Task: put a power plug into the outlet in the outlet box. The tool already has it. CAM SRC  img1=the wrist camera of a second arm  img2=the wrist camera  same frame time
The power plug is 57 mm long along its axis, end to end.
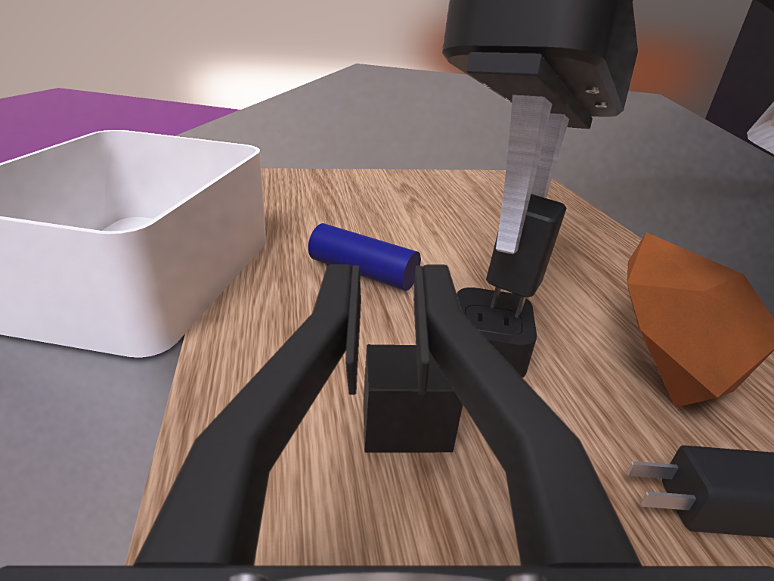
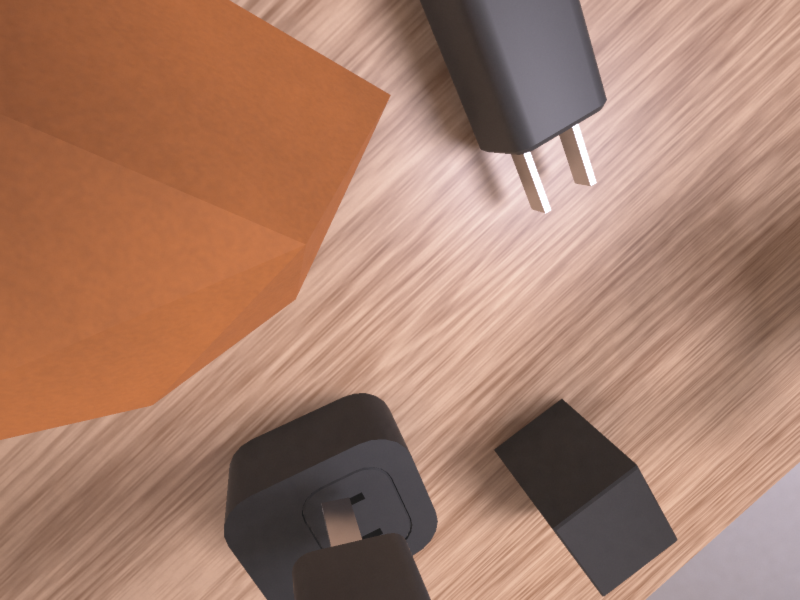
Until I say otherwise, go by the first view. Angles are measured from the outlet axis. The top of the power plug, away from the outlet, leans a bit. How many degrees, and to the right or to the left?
2° to the right
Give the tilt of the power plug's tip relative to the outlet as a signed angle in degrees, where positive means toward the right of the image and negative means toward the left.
-2°
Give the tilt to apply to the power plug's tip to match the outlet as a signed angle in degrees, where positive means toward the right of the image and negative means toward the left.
+2°
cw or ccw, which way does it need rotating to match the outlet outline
ccw
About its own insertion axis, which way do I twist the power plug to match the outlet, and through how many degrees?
Counterclockwise, through 20 degrees.
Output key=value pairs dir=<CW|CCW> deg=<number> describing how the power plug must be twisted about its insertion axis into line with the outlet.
dir=CCW deg=20
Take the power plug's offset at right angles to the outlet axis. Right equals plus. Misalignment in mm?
4.7 mm
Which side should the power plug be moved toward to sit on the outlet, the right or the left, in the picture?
left
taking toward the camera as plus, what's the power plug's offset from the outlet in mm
-5.2 mm
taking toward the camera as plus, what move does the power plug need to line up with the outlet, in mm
+5.2 mm
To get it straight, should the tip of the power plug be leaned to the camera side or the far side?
Lean it 2° to the camera side.
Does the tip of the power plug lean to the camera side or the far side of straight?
It leans to the far side, by 2°.
